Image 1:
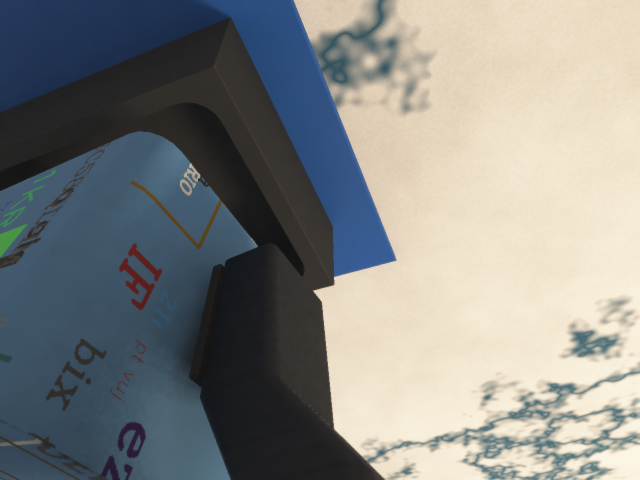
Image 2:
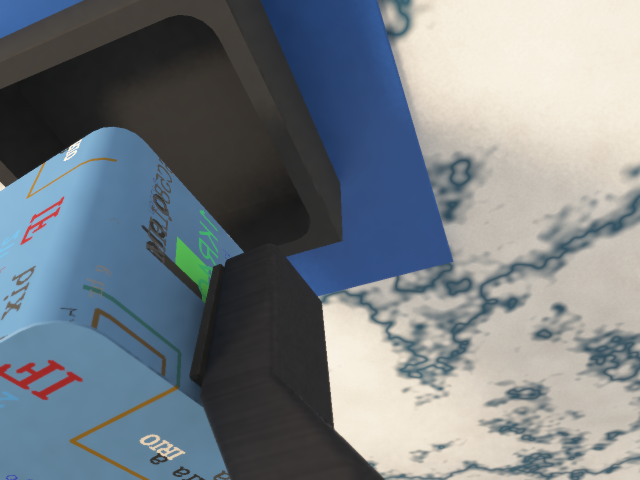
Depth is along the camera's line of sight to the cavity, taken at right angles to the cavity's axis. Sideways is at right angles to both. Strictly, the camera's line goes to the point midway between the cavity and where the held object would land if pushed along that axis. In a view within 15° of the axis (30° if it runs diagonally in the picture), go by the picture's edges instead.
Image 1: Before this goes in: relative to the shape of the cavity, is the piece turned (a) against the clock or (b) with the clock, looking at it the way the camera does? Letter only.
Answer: a

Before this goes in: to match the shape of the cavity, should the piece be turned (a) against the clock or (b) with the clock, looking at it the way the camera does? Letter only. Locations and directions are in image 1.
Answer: b

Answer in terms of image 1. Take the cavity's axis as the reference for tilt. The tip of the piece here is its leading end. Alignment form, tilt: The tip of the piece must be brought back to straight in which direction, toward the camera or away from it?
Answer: The tip must be brought back 7° away from the camera.

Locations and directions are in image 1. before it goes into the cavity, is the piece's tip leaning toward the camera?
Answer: yes

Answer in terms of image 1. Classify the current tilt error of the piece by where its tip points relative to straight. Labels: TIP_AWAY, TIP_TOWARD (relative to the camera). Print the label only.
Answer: TIP_TOWARD

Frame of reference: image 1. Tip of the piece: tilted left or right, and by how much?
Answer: Right by 8°

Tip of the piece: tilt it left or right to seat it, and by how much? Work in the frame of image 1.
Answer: Left by 8°

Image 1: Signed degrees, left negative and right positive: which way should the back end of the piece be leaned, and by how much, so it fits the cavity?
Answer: +8°

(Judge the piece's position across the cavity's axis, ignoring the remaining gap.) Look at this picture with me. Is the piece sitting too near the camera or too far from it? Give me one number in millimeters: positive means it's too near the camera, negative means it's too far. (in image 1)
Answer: +12 mm
